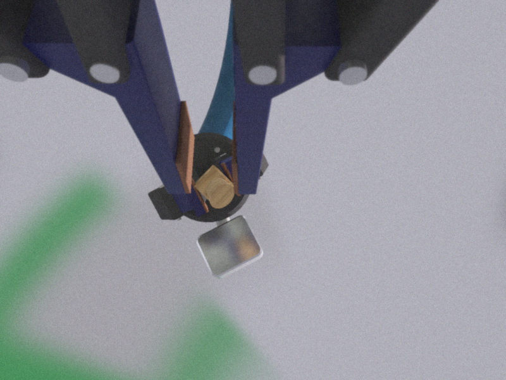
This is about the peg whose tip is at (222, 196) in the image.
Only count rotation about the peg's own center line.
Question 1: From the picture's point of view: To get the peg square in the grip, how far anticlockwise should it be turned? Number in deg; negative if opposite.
-18.9
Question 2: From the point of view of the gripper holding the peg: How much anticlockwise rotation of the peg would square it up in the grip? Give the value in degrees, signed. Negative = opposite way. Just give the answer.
18.9
